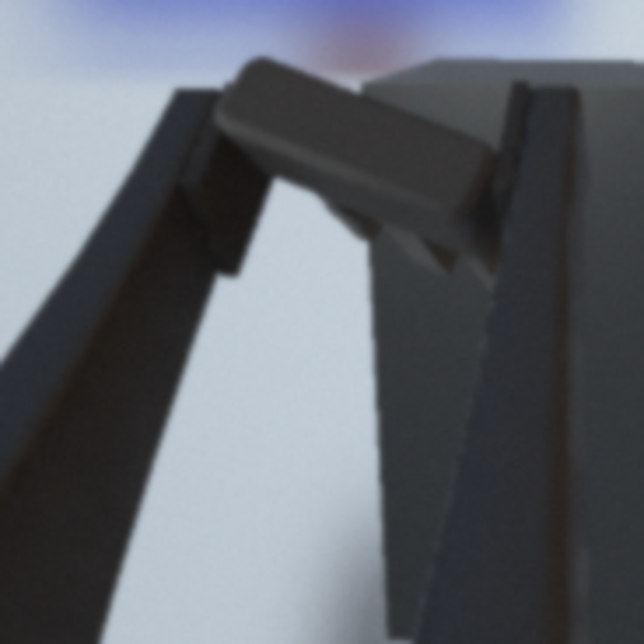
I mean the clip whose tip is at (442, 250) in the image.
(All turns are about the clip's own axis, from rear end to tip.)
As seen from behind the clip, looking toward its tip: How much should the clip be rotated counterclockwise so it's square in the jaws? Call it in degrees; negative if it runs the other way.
22
